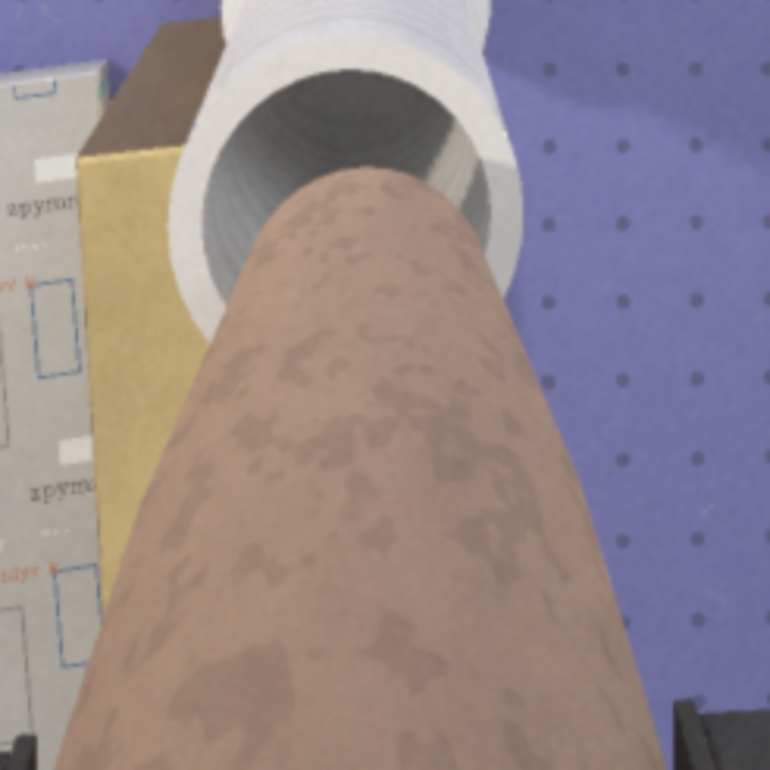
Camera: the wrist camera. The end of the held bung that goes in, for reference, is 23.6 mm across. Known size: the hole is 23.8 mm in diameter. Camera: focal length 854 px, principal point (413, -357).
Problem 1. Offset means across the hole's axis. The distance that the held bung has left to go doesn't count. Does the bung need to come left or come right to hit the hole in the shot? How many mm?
Left, 1.6 mm
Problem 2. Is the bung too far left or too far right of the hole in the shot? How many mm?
Right, 1.6 mm
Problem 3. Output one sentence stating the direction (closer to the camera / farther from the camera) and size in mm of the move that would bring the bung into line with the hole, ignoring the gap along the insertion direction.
Move it 1.2 mm closer to the camera.
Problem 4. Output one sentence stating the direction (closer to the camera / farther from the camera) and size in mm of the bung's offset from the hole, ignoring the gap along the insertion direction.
The bung is 1.2 mm farther from the camera.
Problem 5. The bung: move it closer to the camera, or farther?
Closer
